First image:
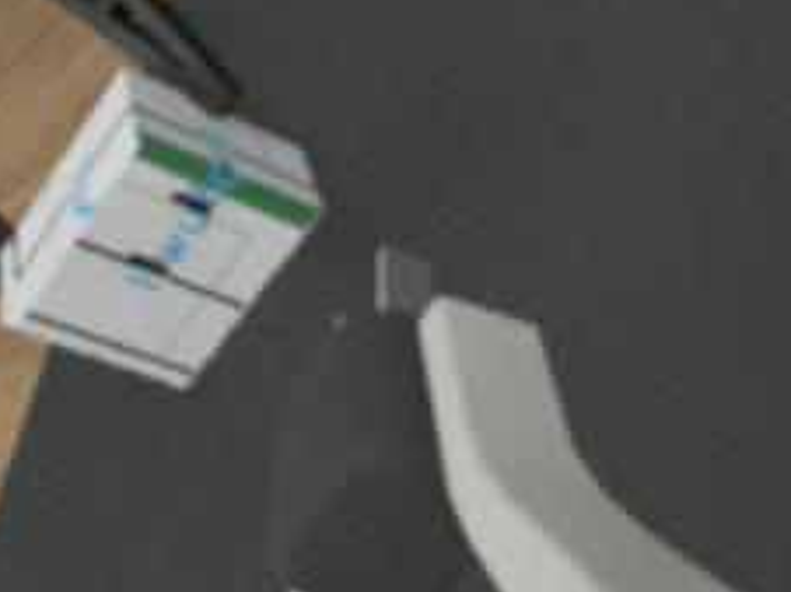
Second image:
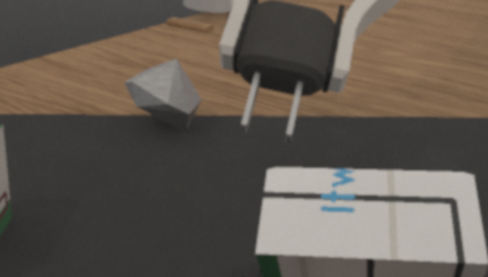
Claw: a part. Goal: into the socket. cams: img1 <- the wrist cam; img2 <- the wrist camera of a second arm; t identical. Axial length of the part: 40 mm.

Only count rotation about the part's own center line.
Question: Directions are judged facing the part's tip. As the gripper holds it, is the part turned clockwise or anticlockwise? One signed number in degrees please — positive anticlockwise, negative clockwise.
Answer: 0.0
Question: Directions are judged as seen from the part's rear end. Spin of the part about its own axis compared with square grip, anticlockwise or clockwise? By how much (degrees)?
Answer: 0.0°
